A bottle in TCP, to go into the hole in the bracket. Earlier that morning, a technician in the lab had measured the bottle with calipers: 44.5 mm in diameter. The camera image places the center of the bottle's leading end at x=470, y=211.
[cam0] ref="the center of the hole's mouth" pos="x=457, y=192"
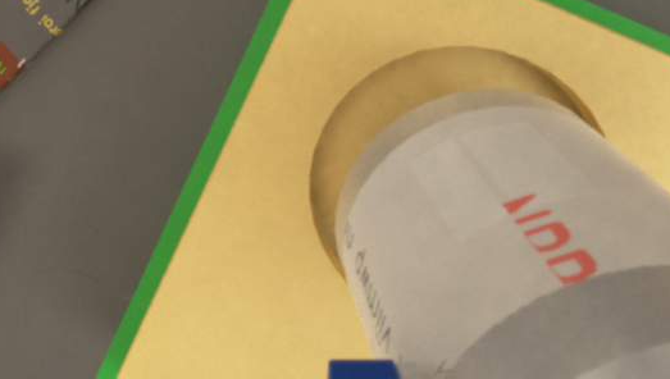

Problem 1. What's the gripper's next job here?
Tilt the bottle's back end 11° left and 16° toward the top of the picture, pivoting on its leading end. Then slide it straight in.
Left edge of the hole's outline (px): x=309, y=185
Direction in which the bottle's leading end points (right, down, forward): [0.00, -0.34, 0.94]
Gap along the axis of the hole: 12.3 mm
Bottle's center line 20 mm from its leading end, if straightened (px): x=495, y=248
